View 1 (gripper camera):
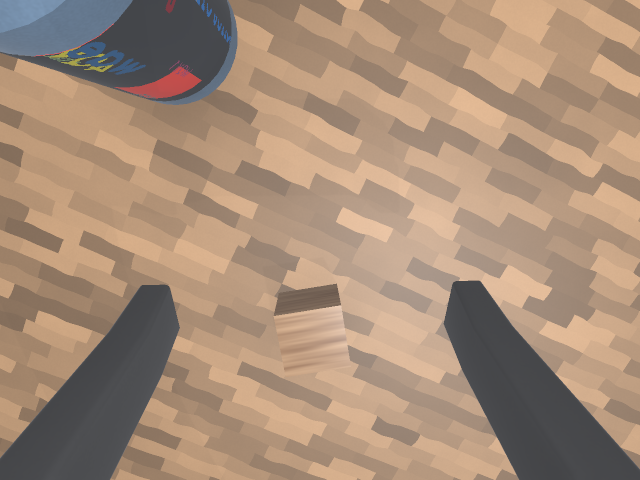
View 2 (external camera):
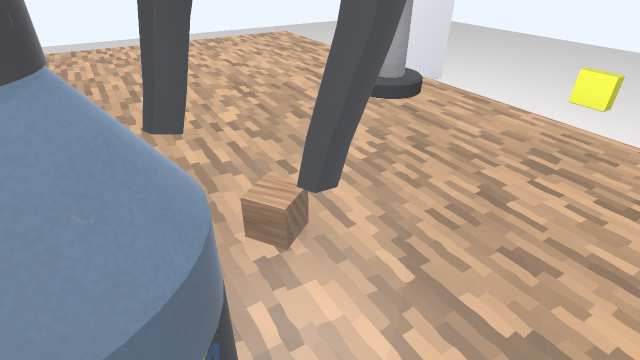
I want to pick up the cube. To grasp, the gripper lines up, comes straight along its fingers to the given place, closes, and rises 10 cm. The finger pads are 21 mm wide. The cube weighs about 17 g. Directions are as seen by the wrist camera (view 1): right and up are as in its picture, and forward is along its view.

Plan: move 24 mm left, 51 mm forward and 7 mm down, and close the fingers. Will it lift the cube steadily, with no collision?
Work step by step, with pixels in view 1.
Open fingertips: (163, 304) and (364, 302)
Their height above the table: 20 mm
Way in: clear.
The fingers overlap it by 15 mm from their tips.
Width at the pads: 31 mm
Once gripped, the pads press on it about 5° from head-on.
Weight: about 17 g
Center of mass: (312, 327)
The pads can hold that.
Answer: Yes.

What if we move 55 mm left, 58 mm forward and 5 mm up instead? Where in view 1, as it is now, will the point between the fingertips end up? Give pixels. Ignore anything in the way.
(202, 275)
